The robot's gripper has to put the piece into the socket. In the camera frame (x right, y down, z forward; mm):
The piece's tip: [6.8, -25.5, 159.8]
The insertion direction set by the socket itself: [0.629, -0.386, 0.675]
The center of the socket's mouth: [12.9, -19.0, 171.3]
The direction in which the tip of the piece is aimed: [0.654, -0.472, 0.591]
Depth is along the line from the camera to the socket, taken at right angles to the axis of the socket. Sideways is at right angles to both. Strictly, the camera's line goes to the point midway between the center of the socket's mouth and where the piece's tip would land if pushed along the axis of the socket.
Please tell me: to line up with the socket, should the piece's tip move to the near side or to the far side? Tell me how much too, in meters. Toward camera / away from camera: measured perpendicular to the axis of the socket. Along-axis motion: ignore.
Far side, 0.0061 m
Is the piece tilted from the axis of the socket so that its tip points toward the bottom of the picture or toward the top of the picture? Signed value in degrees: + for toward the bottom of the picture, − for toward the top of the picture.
-4
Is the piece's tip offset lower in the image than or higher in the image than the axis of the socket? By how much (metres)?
Higher, 0.0096 m
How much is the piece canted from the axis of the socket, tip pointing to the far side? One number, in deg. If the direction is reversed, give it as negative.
-6
